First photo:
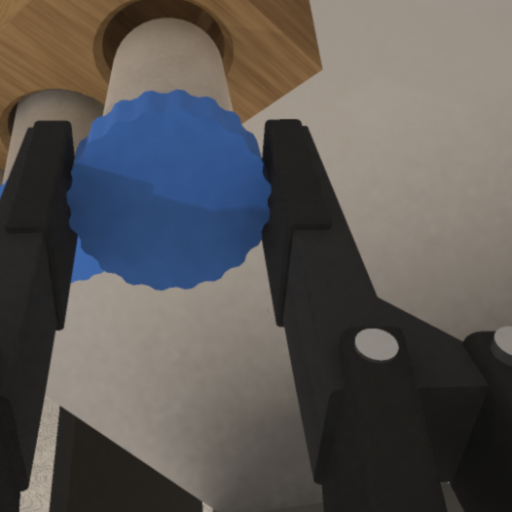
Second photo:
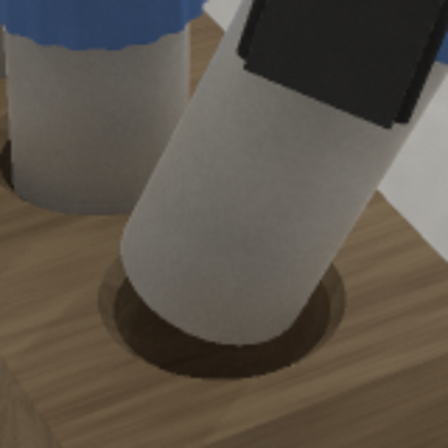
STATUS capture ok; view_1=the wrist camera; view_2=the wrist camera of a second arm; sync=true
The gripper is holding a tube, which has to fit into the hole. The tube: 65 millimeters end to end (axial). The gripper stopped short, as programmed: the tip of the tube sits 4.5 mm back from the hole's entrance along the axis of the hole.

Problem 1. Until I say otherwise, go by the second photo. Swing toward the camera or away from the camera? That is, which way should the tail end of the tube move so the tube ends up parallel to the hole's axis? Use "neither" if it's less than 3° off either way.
away
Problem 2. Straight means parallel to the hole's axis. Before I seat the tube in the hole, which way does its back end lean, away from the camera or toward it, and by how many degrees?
Toward the camera, by 7 degrees.
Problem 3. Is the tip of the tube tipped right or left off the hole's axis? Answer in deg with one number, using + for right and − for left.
-21
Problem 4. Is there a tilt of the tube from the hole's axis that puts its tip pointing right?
no
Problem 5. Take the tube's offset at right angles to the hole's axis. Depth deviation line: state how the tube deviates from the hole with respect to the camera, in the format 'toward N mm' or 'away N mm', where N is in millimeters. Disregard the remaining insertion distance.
toward 0.6 mm
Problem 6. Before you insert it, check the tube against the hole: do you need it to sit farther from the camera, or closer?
Farther
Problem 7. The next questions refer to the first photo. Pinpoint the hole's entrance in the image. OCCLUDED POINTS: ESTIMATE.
(163, 54)
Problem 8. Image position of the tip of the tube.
(168, 71)
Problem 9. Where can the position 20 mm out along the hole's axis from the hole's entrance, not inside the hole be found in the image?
(162, 113)
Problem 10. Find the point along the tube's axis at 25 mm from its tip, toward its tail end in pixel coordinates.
(168, 111)
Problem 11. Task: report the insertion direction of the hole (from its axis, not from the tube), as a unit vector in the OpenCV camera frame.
[-0.02, -0.78, 0.62]
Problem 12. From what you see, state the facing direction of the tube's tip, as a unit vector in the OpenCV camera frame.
[-0.04, -0.50, 0.87]
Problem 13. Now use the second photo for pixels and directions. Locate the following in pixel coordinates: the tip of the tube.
(210, 273)
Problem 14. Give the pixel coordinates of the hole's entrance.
(222, 296)
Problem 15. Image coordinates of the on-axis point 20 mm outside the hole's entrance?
(224, 177)
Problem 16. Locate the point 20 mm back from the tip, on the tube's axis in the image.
(267, 173)
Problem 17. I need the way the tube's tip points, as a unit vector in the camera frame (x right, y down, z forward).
[-0.44, 0.68, 0.59]
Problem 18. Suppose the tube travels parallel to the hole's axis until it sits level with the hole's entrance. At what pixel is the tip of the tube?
(210, 299)
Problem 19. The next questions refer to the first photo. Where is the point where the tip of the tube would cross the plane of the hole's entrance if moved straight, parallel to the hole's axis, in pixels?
(168, 59)
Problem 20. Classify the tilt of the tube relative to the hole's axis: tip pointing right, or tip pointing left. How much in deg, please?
0°
